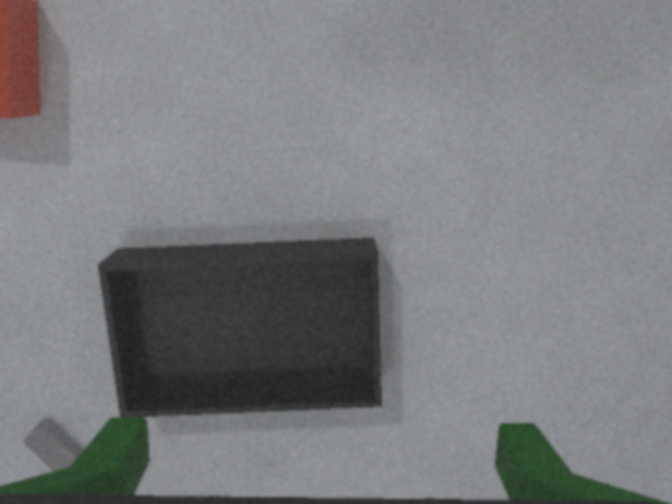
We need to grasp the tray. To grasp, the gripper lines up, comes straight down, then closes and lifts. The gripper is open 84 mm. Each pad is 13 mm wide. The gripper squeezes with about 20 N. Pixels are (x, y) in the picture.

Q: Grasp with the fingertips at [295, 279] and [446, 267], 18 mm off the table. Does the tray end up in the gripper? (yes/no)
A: yes
